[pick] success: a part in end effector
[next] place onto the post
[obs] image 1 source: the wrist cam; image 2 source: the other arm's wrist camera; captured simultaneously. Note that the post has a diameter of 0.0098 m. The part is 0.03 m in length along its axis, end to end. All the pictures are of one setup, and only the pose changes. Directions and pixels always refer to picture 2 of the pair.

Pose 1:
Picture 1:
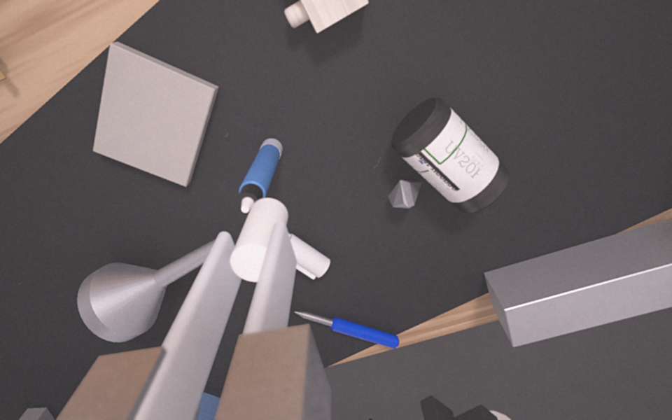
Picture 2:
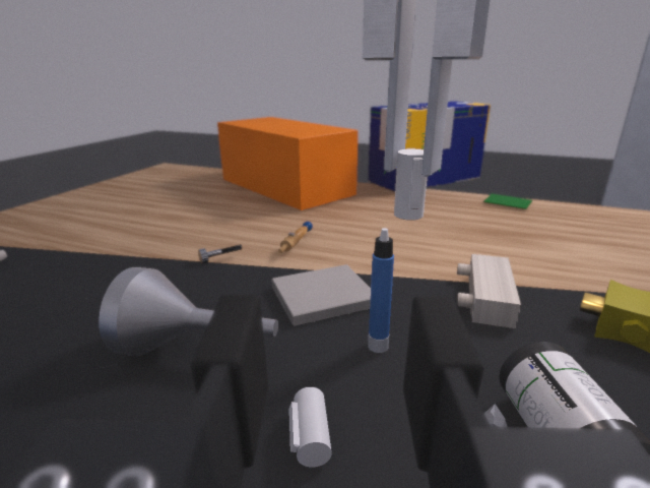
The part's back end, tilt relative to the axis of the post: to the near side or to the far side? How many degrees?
0°

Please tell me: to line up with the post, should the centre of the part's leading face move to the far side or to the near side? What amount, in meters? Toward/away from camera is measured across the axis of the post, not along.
far side, 0.0038 m

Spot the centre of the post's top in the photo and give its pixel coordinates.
(384, 229)

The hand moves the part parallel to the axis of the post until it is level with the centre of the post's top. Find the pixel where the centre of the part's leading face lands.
(407, 233)

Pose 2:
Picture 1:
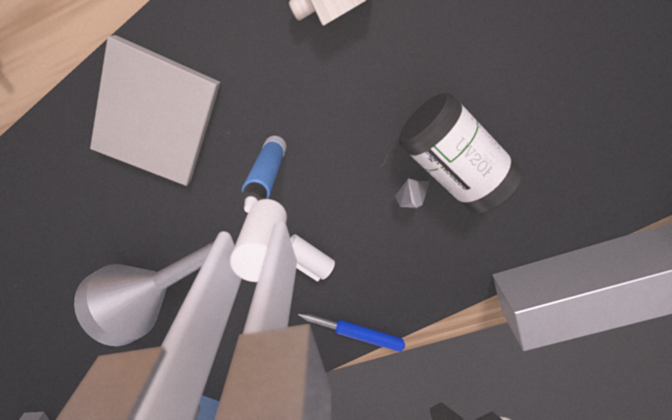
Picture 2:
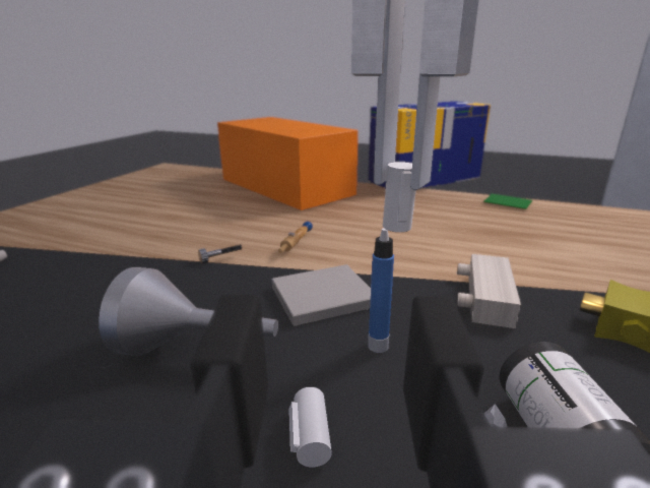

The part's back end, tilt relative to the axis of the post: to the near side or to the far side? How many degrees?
far side, 1°

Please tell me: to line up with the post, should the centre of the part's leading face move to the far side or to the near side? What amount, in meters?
far side, 0.0052 m

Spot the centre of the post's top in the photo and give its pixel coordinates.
(384, 229)

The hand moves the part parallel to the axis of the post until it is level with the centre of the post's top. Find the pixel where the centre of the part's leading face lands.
(396, 233)
